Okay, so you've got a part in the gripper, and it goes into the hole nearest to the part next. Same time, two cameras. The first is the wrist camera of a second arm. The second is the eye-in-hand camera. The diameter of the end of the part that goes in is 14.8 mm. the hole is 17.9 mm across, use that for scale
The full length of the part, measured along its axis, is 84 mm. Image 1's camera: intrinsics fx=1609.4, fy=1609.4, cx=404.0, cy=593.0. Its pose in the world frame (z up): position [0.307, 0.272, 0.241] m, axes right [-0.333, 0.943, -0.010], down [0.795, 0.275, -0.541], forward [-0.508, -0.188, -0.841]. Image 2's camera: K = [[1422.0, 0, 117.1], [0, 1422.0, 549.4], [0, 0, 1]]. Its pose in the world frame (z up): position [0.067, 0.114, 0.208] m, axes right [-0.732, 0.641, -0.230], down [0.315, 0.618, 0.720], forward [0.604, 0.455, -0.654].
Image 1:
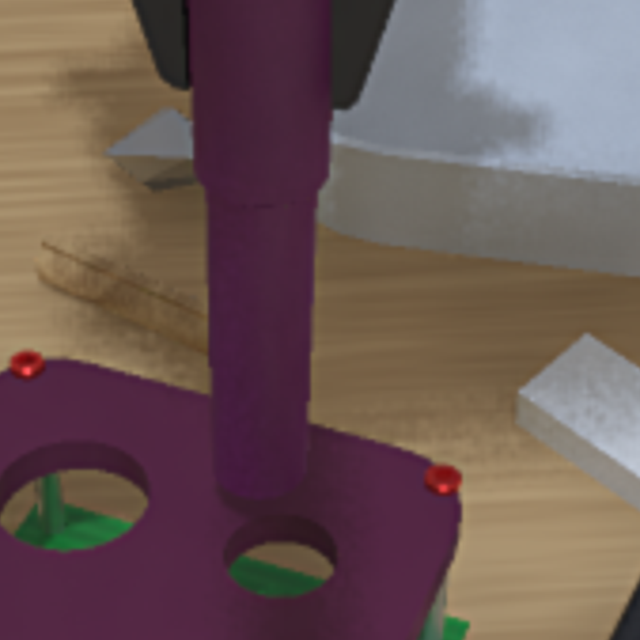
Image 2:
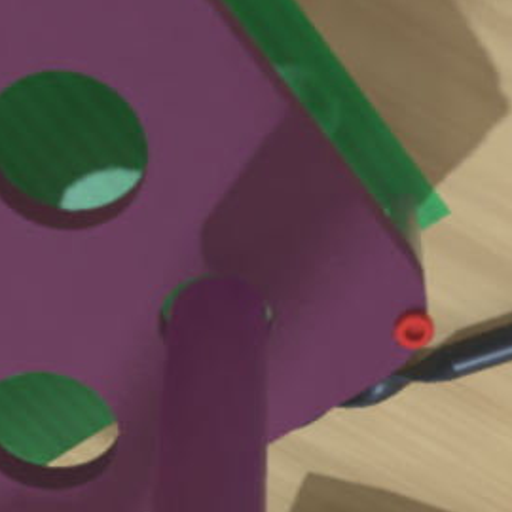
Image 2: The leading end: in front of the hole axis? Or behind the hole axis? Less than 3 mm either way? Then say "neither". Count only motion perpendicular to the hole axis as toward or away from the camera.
in front
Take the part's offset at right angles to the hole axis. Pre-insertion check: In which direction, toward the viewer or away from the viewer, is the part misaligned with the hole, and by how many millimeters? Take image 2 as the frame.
Toward the viewer, 8.6 mm
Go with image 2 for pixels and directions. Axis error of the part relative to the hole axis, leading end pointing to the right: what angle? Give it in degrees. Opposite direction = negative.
-1.2
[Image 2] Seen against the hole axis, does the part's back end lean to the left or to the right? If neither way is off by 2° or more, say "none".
none
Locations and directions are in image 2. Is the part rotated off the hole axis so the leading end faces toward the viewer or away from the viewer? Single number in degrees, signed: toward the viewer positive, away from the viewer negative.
1.1
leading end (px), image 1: [259, 465]
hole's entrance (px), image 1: [280, 554]
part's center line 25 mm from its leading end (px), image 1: [260, 339]
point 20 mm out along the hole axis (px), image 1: [279, 462]
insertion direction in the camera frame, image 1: [-0.05, 0.66, 0.75]
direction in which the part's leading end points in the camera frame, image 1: [-0.07, 0.66, 0.75]
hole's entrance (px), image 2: [214, 324]
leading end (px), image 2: [218, 318]
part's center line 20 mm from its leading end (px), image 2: [214, 399]
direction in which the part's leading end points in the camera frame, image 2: [0.08, -0.67, 0.73]
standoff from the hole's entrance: 0.0118 m
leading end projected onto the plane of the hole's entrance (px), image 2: [222, 277]
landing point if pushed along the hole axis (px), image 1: [260, 518]
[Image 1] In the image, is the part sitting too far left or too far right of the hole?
Left
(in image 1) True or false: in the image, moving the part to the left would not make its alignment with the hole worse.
False
